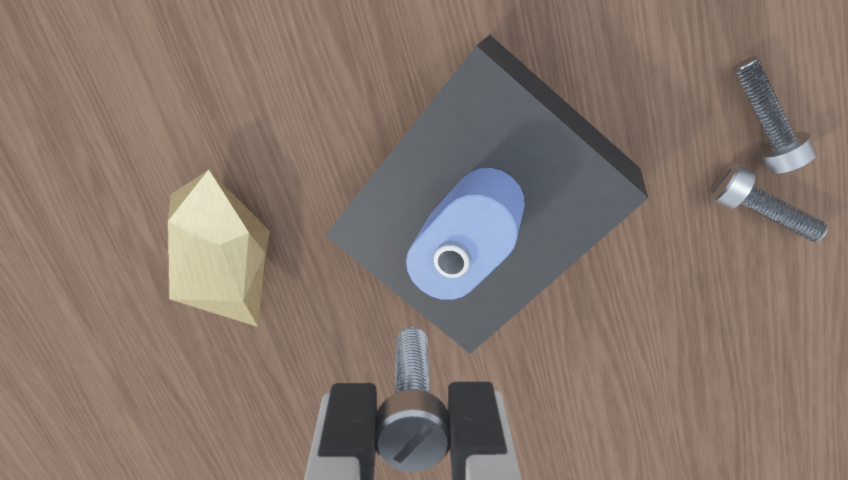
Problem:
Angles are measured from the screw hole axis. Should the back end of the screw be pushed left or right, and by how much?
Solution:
Left, 12.6°

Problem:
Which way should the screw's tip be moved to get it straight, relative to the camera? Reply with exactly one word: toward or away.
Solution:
toward

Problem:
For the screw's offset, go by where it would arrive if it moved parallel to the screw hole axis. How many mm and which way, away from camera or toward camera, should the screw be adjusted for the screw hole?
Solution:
2.3 mm toward the camera.

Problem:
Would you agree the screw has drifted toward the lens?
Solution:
No

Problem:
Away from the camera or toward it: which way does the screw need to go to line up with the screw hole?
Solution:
toward

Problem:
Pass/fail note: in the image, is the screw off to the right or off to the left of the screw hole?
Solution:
Off to the left

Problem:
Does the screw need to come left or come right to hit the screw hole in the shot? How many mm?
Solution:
Right, 1.3 mm

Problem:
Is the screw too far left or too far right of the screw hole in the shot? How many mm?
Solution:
Left, 1.3 mm
